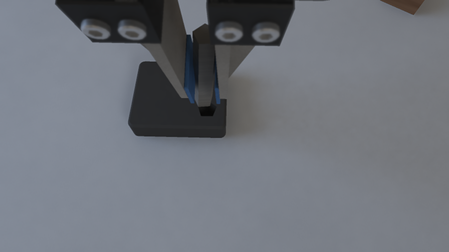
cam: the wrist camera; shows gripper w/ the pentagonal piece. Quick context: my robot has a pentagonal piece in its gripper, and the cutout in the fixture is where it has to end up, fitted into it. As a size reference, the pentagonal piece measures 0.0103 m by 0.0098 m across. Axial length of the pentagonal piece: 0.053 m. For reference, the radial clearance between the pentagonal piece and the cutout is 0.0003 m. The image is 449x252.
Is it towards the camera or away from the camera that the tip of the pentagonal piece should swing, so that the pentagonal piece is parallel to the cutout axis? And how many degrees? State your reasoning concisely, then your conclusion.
Tip at (203, 99)
50 mm back along its center line: (206, 39)
If it were straight, that would be at (195, 31)
The difference has a component of 8.0 px towards the camera
At about 1.91 px/mm, that's 8.0 / 1.91 = 4.2 mm
Its top leans asin(4.2 / 50) = 5° that way, so its tip points away from the camera
Answer: Towards, 5°
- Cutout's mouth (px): (207, 109)
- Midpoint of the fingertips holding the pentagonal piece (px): (206, 80)
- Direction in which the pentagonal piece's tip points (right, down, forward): [-0.09, 0.38, 0.92]
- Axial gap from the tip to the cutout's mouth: 10.7 mm
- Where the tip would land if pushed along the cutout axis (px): (204, 109)
